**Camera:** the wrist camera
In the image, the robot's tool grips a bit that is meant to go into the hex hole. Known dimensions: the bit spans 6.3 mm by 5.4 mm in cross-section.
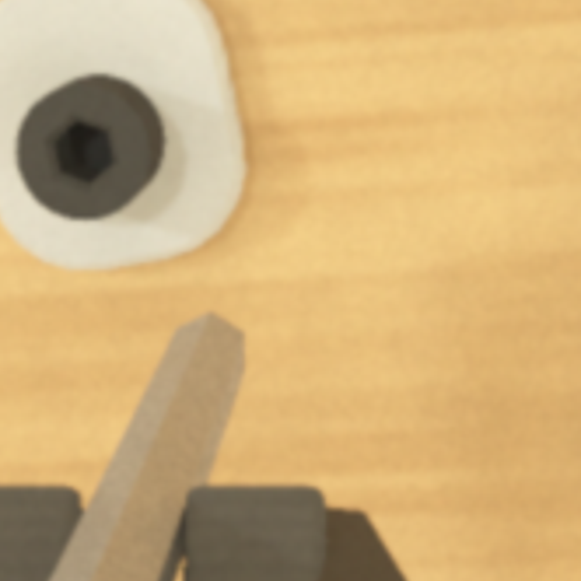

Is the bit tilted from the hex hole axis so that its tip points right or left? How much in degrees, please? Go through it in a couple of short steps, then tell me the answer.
Tip at (210, 349)
30 mm back along its center line: (161, 469)
If it were straight, that would be at (133, 474)
The difference has a component of 28.2 px right
At about 15.7 px/mm, that's 28.2 / 15.7 = 1.8 mm
Its back end leans asin(1.8 / 30) = 3° that way, so its tip points left
=> left, 3°

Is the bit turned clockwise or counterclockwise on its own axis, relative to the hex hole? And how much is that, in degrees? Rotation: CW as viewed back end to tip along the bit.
clockwise, 14°

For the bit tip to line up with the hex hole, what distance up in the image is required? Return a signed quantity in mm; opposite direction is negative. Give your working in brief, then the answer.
Tip at (210, 349), hex hole at (82, 153)
Gap along the axis ≈ 49.4 mm
Pushed straight in, it lands at (290, 221)
Its miss has a component of 62.6 px down in the image
Scale that way ≈ 9.72 px/mm
Offset = 62.6 / 9.72 = 6.4 mm
=> 6.4
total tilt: 4°
